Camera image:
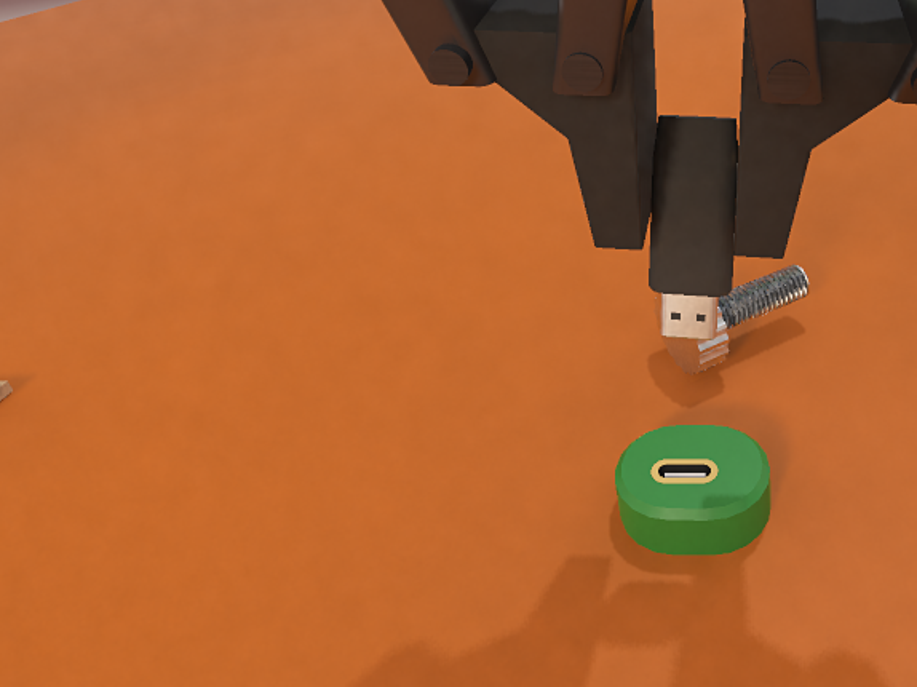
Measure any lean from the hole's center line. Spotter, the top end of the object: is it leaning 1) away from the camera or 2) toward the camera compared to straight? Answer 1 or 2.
1
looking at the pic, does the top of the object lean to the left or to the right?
right
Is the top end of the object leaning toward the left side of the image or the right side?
Right side
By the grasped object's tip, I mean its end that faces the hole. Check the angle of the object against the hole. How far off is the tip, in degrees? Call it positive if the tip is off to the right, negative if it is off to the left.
-7°
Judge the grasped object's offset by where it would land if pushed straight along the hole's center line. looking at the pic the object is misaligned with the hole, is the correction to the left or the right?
to the left
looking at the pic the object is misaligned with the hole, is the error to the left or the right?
to the right
